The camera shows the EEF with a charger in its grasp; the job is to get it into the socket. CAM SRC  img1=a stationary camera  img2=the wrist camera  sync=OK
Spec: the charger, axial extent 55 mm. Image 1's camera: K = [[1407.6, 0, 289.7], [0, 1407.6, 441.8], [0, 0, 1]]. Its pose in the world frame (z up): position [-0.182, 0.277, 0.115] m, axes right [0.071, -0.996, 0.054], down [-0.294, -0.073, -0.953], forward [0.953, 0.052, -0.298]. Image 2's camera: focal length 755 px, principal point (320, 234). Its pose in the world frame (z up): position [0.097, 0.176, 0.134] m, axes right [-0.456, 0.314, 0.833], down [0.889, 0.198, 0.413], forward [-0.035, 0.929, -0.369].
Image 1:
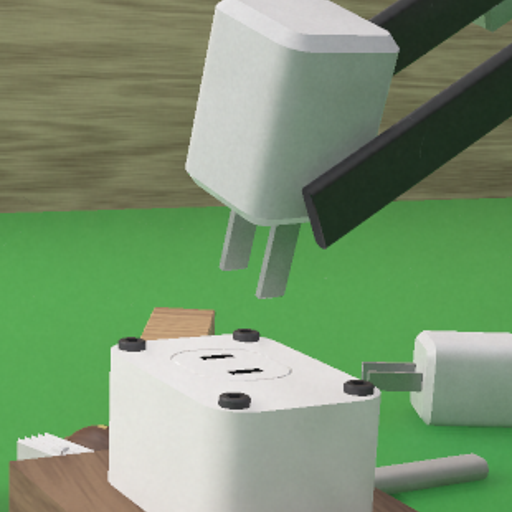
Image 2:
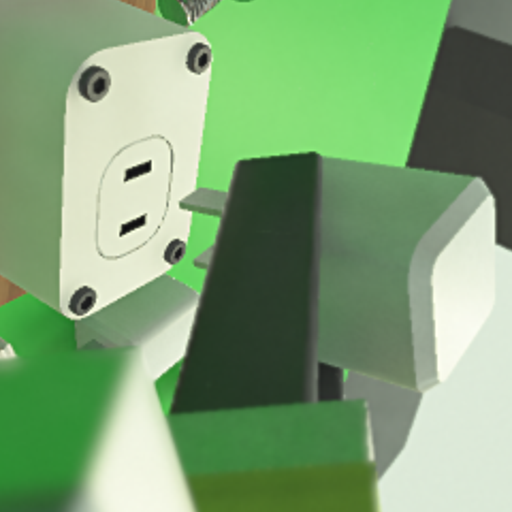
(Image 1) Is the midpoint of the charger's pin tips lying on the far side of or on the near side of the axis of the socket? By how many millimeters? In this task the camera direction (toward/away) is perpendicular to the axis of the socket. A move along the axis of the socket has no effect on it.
1.0 mm to the near side
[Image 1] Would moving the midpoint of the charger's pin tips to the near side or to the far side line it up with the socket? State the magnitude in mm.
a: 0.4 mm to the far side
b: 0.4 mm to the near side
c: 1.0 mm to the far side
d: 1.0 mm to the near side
c
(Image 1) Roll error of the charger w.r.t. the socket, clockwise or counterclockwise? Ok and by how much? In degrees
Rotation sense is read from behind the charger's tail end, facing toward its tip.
10° counterclockwise
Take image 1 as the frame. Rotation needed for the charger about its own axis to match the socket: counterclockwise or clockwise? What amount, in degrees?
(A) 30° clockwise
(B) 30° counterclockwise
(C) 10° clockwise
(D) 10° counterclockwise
C
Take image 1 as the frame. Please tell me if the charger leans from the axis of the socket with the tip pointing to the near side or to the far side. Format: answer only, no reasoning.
far side
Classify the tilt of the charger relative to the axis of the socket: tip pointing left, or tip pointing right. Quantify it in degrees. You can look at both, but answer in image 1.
9° left
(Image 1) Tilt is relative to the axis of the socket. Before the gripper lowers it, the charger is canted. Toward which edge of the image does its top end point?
Right
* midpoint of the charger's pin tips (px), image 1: (250, 283)
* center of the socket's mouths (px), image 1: (231, 364)
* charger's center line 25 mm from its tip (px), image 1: (276, 168)
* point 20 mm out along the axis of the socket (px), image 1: (235, 268)
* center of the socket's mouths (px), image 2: (135, 198)
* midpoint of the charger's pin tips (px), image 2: (195, 226)
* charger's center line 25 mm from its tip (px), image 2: (304, 250)
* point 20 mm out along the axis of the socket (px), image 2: (212, 239)
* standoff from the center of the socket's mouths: 17.5 mm
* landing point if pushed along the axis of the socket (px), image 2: (128, 191)
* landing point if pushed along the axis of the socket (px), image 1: (247, 366)
